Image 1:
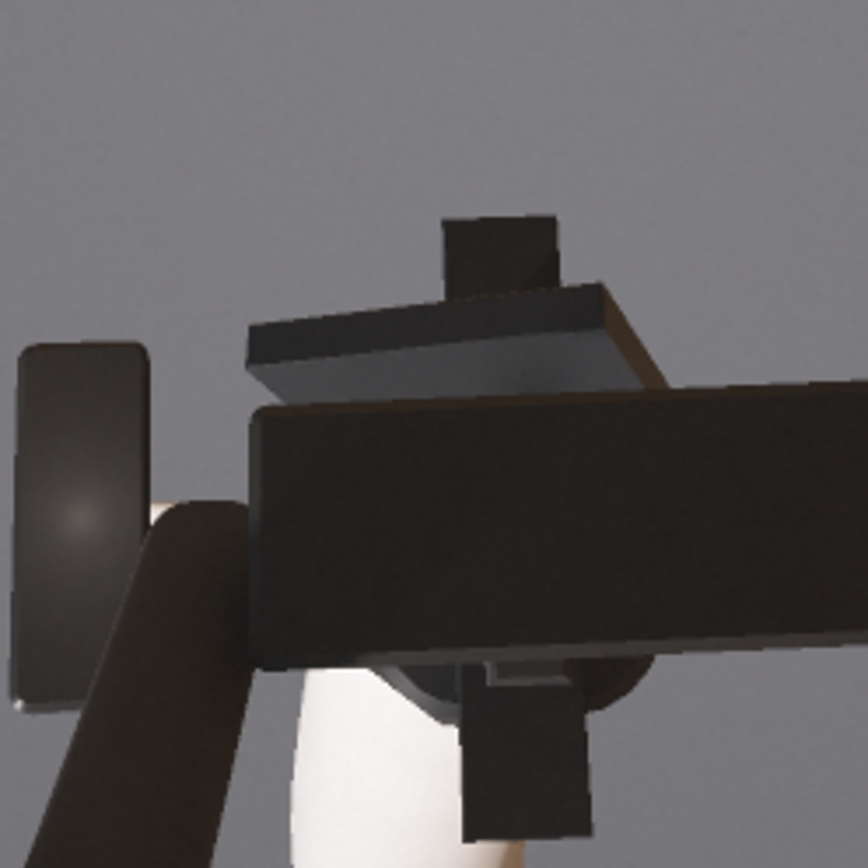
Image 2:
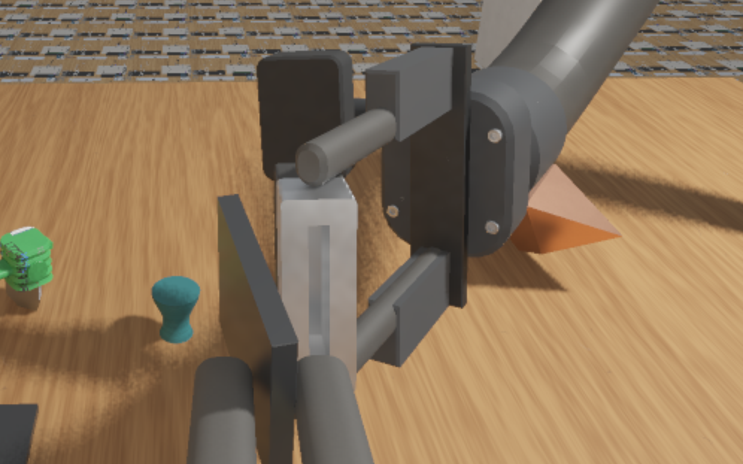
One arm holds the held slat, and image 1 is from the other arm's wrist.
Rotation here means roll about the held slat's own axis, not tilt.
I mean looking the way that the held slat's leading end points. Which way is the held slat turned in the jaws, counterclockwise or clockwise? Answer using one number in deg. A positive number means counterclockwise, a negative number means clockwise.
-1.3
